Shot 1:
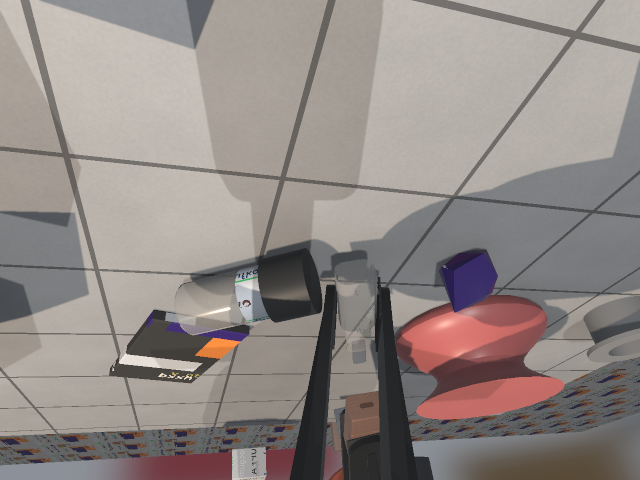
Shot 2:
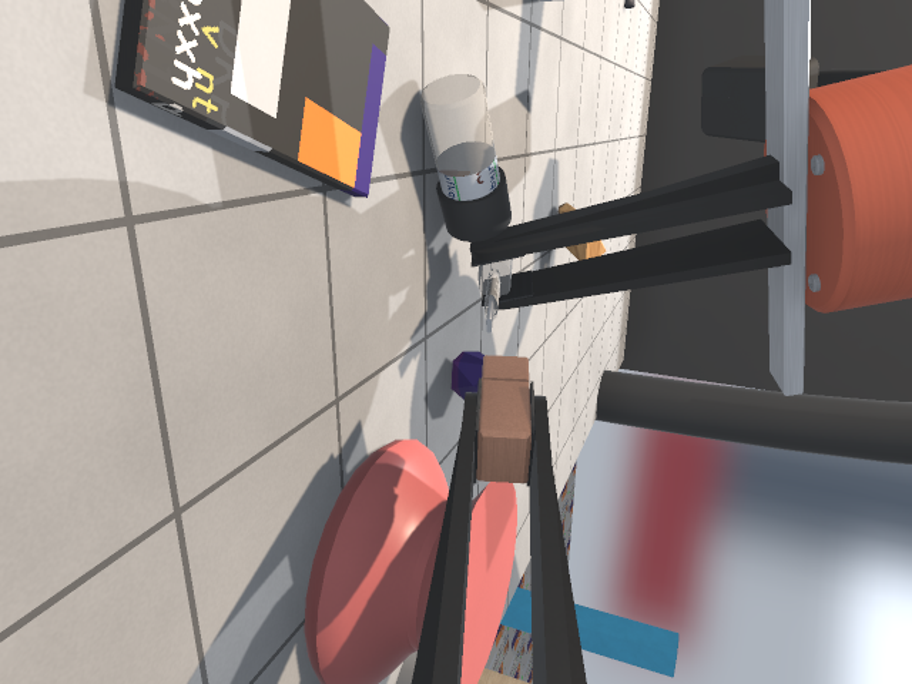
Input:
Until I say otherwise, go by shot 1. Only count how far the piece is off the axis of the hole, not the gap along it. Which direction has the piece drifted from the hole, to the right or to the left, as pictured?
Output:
It has drifted to the left.
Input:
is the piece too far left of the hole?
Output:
yes
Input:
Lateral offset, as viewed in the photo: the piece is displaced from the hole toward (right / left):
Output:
Left
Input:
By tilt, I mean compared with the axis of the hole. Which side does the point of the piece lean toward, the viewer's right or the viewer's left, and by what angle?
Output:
The viewer's right, 4.2°
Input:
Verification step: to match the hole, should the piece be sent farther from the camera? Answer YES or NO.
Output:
NO
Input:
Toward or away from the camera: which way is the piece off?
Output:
Away from the camera
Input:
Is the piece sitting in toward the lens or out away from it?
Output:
out
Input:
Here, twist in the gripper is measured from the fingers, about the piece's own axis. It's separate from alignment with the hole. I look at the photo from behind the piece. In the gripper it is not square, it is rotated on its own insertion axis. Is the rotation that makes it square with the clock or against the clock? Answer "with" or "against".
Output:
with
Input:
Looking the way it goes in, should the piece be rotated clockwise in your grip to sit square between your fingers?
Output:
Yes
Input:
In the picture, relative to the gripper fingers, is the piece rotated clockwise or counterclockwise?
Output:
It's rotated counterclockwise.
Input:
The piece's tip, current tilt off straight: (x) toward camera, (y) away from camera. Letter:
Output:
y
